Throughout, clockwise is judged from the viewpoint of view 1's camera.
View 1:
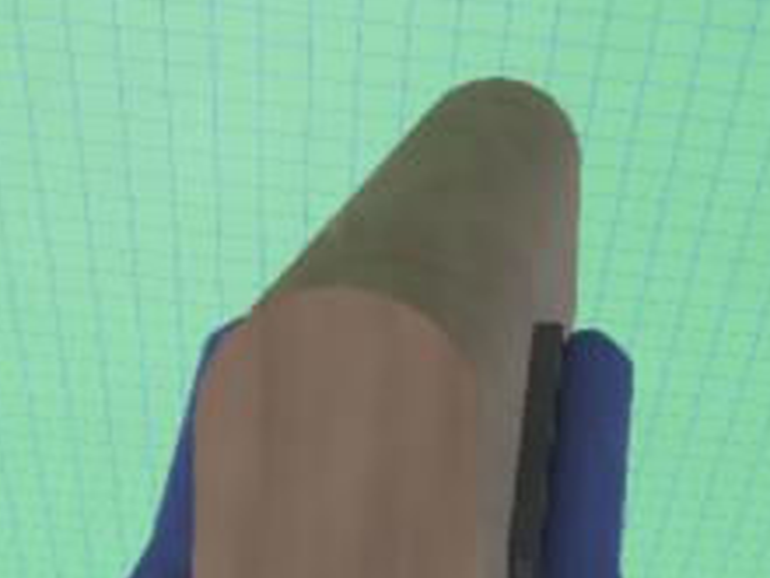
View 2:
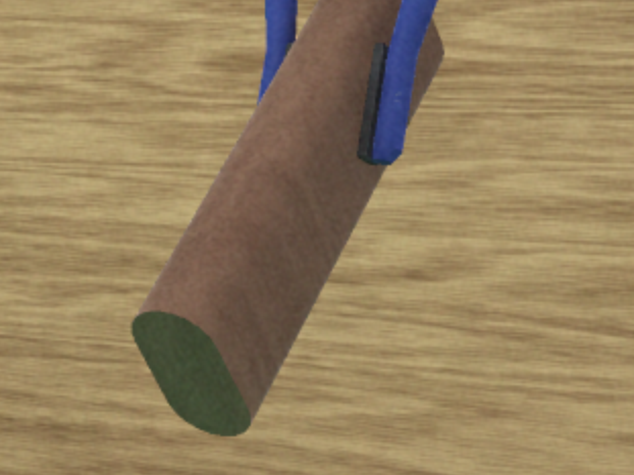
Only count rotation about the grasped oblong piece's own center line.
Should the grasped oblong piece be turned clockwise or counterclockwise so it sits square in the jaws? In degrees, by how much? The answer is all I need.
counterclockwise, 0.1°

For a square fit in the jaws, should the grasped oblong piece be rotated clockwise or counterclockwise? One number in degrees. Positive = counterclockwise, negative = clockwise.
0.1
